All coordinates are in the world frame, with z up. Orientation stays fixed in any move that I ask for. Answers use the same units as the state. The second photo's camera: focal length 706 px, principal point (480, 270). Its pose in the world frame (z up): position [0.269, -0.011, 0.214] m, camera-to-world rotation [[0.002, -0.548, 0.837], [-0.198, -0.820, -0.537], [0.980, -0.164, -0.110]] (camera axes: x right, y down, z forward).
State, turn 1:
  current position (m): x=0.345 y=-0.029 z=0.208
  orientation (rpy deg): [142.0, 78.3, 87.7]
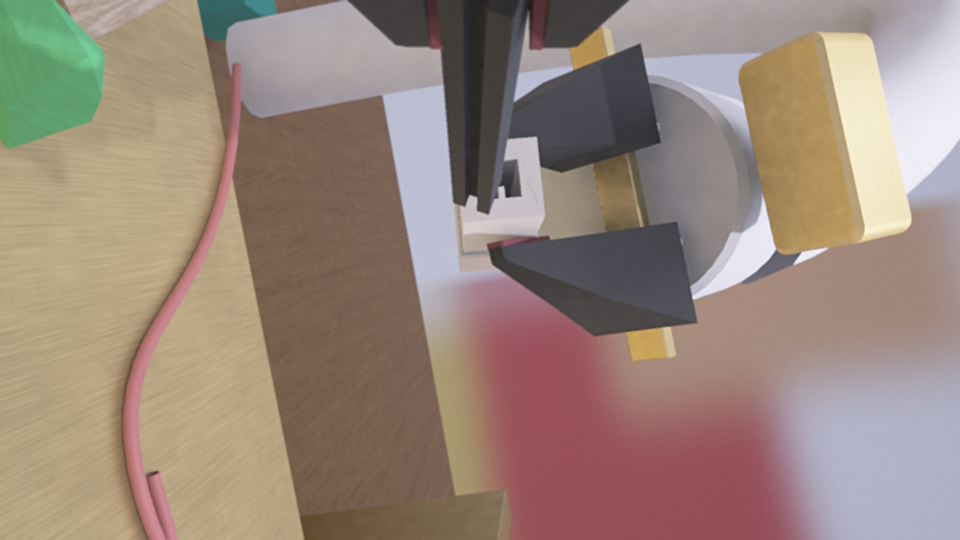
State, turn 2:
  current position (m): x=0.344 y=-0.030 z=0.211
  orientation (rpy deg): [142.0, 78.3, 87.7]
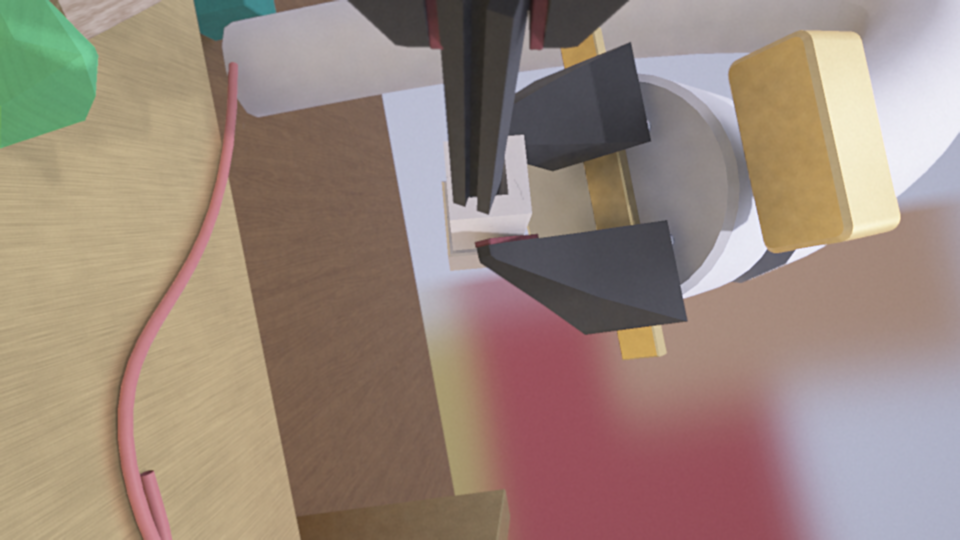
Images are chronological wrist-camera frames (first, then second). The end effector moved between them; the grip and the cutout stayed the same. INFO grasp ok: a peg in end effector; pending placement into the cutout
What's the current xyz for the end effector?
x=0.344 y=-0.030 z=0.211

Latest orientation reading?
[142.0, 78.3, 87.7]

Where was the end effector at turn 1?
x=0.345 y=-0.029 z=0.208

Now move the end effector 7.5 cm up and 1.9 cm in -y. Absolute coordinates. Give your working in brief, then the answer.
Now at x=0.344 y=-0.030 z=0.211
Move by x=0.000 y=-0.019 z=0.075
x: 0.344 + 0.000 = 0.344
y: -0.030 - 0.019 = -0.049
z: 0.211 + 0.075 = 0.286
Answer: x=0.344 y=-0.049 z=0.286
